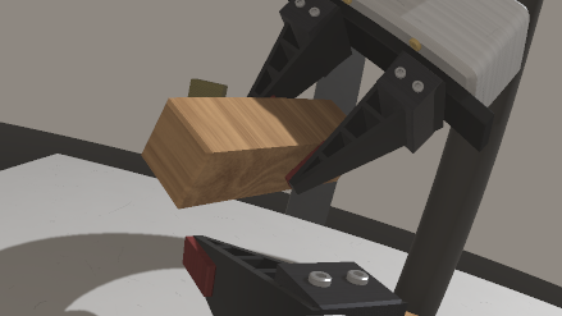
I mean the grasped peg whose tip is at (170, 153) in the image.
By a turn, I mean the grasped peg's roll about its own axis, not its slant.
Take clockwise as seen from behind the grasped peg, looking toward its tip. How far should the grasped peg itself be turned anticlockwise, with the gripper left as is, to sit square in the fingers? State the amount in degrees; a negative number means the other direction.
-7
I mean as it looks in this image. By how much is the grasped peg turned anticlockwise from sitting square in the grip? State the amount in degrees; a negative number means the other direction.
-7
